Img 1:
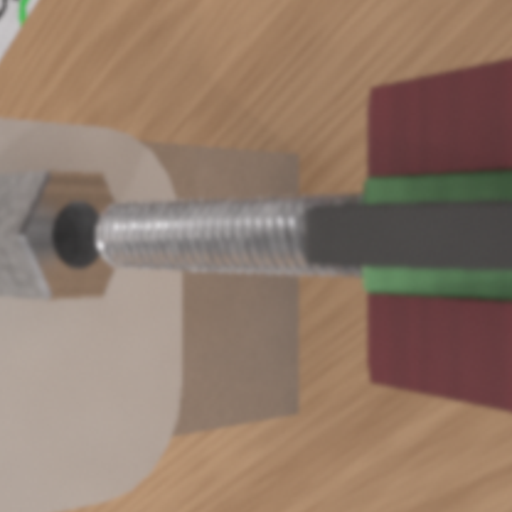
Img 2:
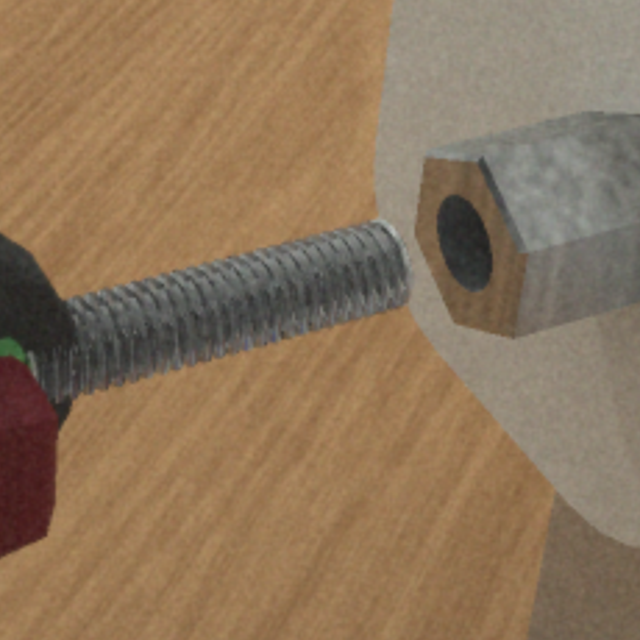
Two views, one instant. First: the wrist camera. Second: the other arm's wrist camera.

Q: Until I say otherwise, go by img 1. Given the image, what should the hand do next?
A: It's lined up and straight, so guide it straight in.
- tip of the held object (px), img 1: (120, 235)
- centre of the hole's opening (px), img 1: (78, 235)
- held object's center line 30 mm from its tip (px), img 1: (444, 235)
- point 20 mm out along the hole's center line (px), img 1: (249, 235)
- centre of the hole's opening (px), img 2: (464, 243)
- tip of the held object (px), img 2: (390, 262)
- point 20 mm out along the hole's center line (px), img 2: (187, 317)
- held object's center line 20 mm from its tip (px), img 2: (103, 339)
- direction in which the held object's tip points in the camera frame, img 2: [0.90, -0.15, 0.41]
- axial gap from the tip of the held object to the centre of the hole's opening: 5.6 mm
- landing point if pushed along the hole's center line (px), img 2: (464, 243)
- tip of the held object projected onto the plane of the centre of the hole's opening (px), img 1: (78, 235)
